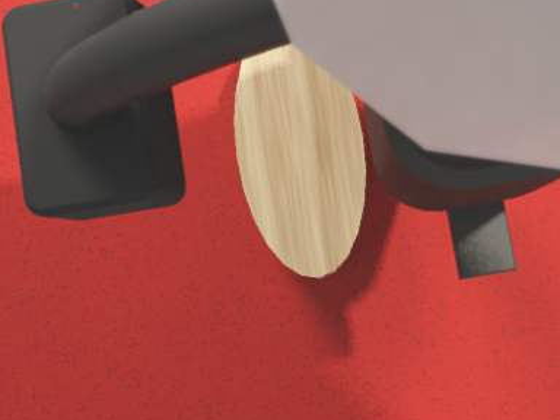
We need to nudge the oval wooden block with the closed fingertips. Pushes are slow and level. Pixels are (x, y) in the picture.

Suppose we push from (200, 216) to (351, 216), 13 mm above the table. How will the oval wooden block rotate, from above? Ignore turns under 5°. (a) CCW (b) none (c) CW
a
